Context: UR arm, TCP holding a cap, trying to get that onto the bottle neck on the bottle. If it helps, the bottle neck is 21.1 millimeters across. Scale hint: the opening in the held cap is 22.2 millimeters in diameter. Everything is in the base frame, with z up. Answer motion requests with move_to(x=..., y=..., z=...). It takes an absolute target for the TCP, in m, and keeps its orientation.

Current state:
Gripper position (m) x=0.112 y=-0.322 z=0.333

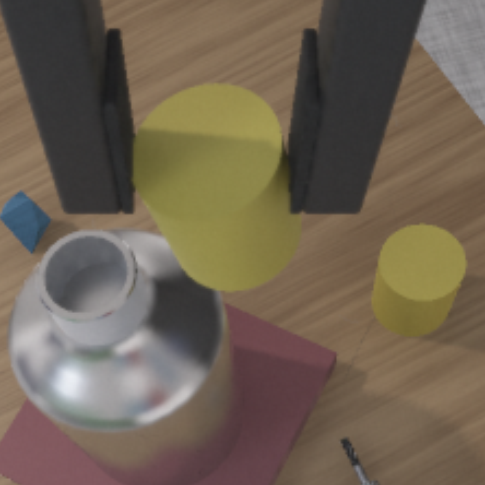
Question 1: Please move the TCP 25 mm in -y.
move_to(x=0.112, y=-0.347, z=0.333)
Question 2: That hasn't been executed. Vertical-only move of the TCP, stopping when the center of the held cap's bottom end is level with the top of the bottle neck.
move_to(x=0.112, y=-0.322, z=0.327)
